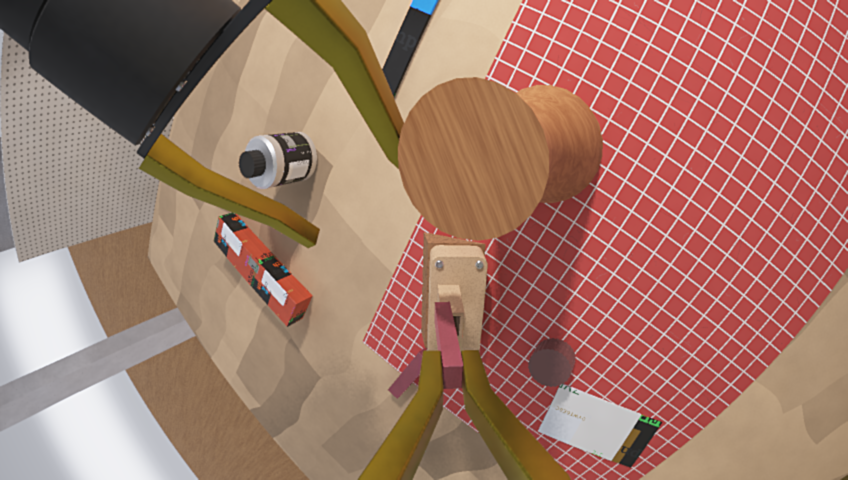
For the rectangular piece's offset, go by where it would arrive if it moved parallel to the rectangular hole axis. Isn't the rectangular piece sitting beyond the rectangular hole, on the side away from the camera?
No
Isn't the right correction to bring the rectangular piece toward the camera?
No
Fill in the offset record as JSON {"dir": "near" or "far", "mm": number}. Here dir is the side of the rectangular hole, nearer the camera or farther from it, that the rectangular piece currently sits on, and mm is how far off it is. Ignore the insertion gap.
{"dir": "near", "mm": 11.9}
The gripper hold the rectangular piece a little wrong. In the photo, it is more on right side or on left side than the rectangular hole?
Left side
